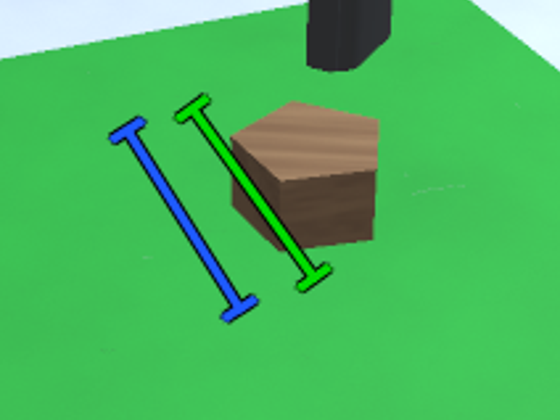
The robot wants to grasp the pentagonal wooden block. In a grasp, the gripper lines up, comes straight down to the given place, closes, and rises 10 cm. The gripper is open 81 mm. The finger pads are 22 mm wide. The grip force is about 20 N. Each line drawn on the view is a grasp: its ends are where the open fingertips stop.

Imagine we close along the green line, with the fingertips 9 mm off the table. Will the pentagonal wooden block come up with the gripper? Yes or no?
Yes
